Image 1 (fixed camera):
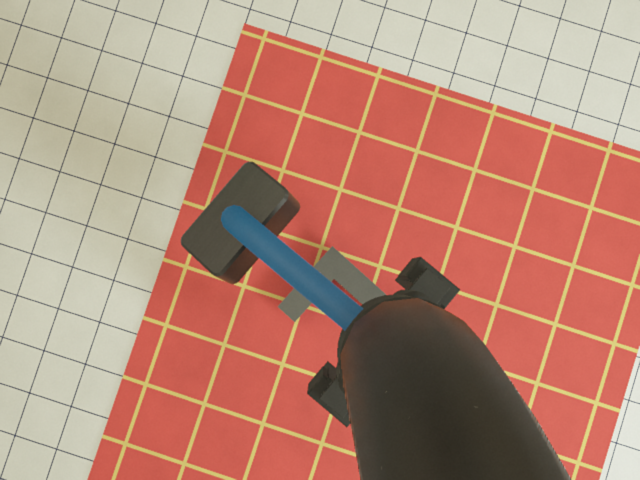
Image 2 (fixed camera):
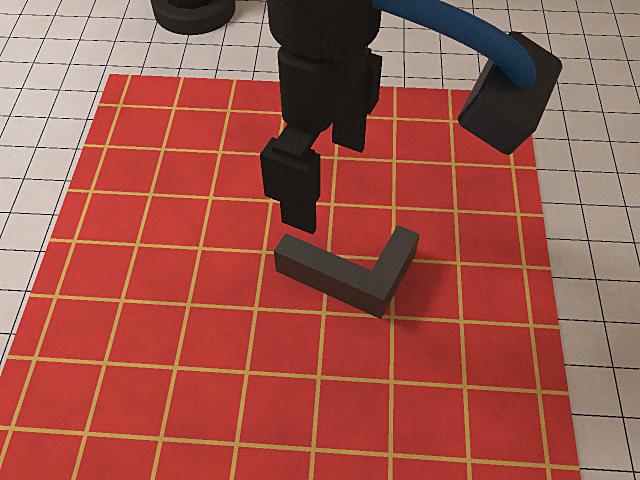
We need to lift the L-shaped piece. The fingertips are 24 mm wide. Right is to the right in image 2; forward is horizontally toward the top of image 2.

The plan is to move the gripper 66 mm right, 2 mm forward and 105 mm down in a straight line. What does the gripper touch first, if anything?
The L-shaped piece
